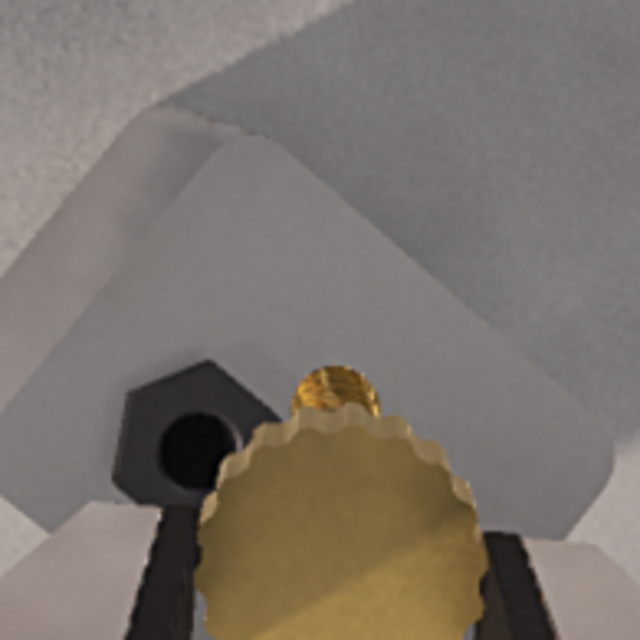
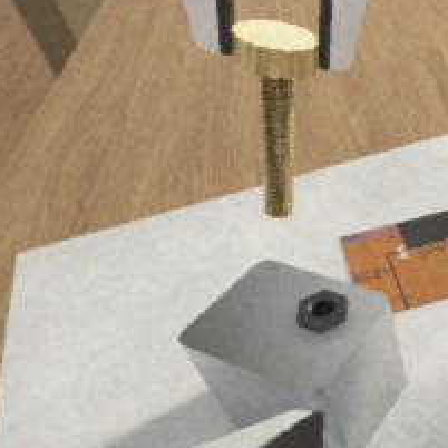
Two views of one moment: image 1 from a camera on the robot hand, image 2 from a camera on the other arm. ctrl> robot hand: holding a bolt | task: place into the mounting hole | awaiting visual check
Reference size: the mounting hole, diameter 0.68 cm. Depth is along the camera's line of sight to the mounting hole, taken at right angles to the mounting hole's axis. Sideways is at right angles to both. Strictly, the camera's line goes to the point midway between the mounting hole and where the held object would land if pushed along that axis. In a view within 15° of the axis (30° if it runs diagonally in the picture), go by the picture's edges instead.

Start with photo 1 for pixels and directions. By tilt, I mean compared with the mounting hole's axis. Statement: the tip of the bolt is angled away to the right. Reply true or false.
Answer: true

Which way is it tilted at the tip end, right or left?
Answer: right

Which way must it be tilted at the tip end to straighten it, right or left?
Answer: left

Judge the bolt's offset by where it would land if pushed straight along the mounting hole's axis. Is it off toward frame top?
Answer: Yes
